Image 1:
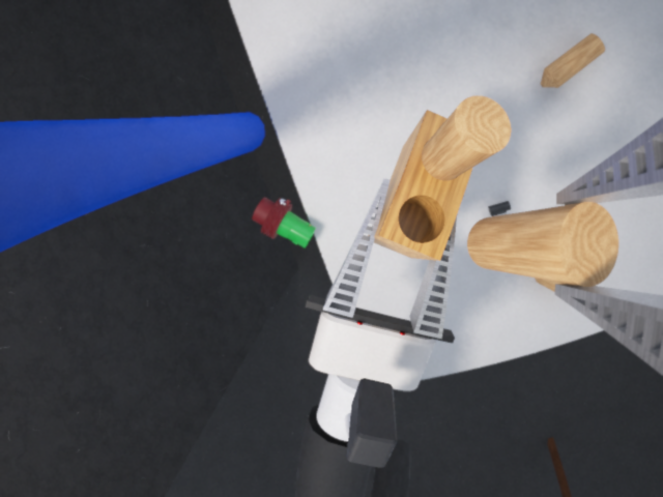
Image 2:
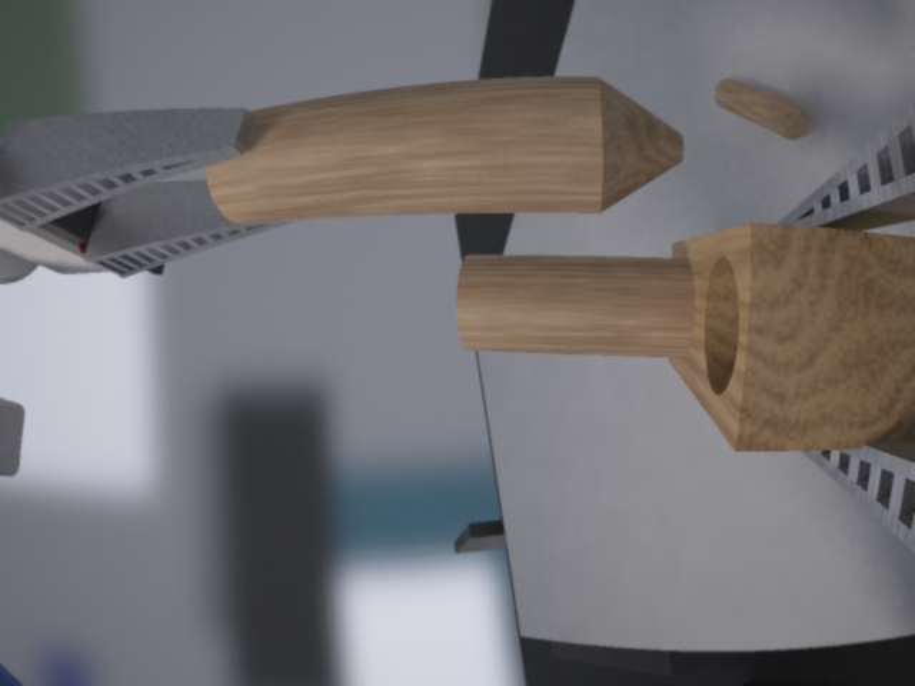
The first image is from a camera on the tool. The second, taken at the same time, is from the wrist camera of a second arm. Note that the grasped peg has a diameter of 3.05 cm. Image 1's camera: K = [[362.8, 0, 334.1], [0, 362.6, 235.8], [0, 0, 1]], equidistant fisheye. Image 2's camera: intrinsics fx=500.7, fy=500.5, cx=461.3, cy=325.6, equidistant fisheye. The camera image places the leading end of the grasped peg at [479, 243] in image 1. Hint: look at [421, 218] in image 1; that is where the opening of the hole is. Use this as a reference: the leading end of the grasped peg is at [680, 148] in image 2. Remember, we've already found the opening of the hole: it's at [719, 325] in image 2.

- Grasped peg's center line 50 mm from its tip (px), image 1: [515, 243]
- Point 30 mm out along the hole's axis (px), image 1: [434, 214]
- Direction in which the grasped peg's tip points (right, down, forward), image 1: [0.00, 0.01, 1.00]
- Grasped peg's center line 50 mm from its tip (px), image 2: [457, 147]
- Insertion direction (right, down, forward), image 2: [0.97, 0.03, -0.25]
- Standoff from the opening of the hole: 9.4 mm
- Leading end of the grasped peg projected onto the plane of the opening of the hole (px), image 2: [721, 150]
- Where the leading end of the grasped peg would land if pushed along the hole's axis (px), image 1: [473, 243]
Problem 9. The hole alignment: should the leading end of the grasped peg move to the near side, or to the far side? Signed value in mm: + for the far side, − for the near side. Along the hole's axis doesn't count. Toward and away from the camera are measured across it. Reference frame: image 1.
-32.4
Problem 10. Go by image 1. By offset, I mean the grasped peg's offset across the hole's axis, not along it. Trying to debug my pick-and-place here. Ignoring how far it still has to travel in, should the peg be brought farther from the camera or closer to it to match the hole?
Closer
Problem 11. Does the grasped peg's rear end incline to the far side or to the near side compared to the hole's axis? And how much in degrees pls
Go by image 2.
Near side, 1°
